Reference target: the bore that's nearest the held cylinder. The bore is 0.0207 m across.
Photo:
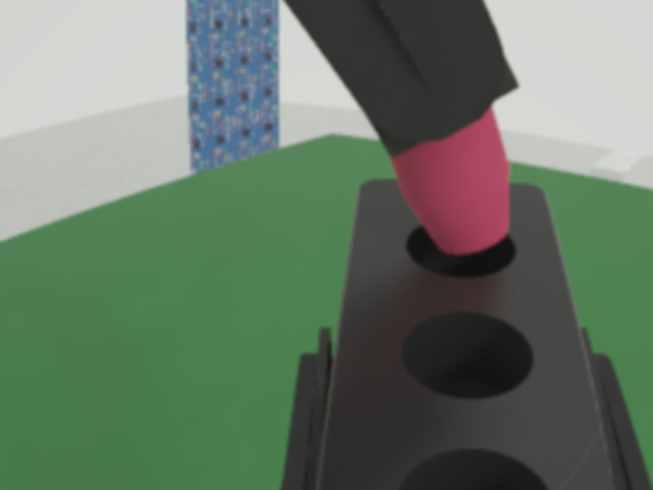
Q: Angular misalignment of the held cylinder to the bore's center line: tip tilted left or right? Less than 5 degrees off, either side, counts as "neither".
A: Right
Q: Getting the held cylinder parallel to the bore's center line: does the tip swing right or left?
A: Left
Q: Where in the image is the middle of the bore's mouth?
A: [461, 246]
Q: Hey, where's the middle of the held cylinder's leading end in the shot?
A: [472, 234]
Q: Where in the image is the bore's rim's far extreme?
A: [463, 217]
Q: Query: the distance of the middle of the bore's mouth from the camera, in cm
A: 14.4 cm
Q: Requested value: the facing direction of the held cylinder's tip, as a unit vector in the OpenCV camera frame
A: [0.31, 0.77, 0.56]
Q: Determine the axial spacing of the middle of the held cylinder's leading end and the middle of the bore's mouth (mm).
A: 2 mm
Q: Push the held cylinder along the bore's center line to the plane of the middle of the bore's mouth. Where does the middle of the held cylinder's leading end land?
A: [471, 244]
